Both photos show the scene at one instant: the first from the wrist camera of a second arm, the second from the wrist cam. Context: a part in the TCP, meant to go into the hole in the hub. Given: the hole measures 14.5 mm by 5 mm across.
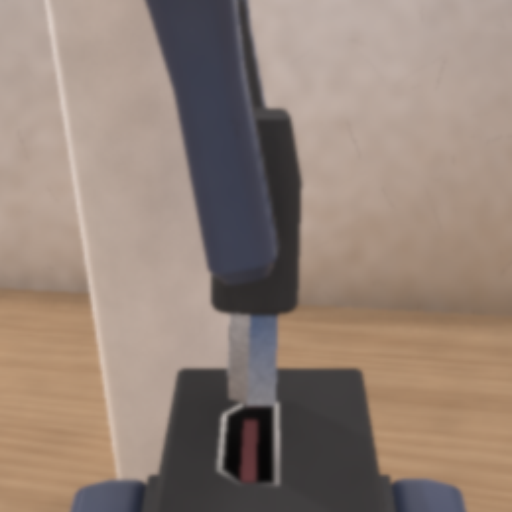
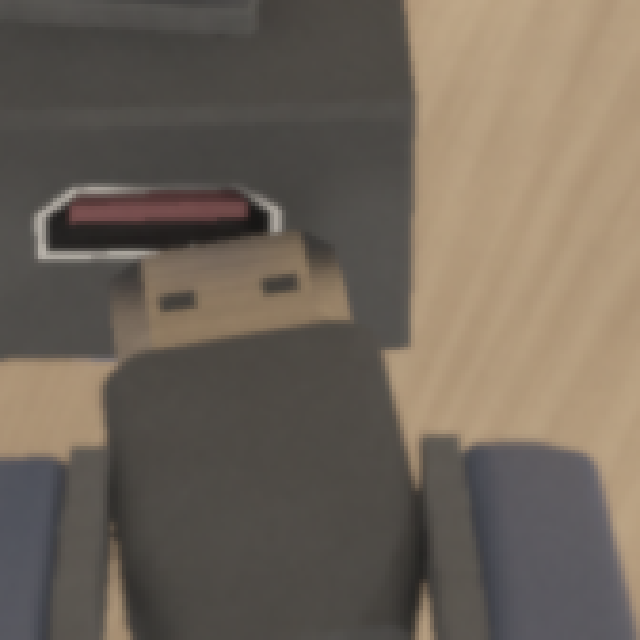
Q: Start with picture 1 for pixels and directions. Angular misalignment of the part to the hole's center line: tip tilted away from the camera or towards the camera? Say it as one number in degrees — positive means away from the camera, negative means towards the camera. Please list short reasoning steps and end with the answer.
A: If it were straight, the part would be seen about 63° from end-on
It's seen about 71° from end-on
Its rear end leans 71 - 63 = 8° away from the camera, so its tip points towards the camera
Answer: -8

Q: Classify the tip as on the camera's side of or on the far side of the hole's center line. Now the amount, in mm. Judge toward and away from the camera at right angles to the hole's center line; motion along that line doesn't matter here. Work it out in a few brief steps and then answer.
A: Picture 1: tip at (250, 382), hole at (249, 441)
Picture 2: tip at (221, 266), hole at (158, 220)
Let g be the gap along the axis, d the offset away from picture 1's camera, and s the offset to the right in picture 1
s ≈ 0.0 mm
In picture 1 it looks 5.5 mm out along the axis: 0.87 g + 0.49 d = 5.5
In picture 2 it looks 4.0 mm across the axis (right is positive): 1.0 d + 0.08 s = 4.0
Solving: g = 4.1 mm, d = 4.0 mm
Answer: 4.0 mm to the far side

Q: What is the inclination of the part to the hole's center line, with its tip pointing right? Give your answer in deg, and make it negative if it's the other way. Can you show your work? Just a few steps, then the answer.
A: Tip at (250, 382)
20 mm back along its center line: (256, 185)
If it were straight, that would be at (251, 191)
The difference has a component of 4.9 px right
At about 9.91 px/mm, that's 4.9 / 9.91 = 0.5 mm
Its rear end leans asin(0.5 / 20) = 1° that way, so its tip points left
Answer: -1

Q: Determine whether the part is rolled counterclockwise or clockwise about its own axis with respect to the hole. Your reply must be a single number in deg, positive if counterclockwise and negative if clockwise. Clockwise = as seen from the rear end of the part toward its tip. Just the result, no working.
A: 3
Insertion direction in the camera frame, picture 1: [-0.01, 0.99, 0.11]
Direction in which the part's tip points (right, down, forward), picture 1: [-0.03, 1.00, -0.03]
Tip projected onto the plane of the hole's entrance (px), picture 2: (222, 218)
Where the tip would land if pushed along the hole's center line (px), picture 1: (249, 420)

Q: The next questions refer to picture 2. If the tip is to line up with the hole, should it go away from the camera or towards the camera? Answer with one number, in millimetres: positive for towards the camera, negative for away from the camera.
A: -0.2

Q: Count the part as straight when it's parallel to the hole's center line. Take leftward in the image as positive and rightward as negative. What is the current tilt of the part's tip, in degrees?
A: 8°
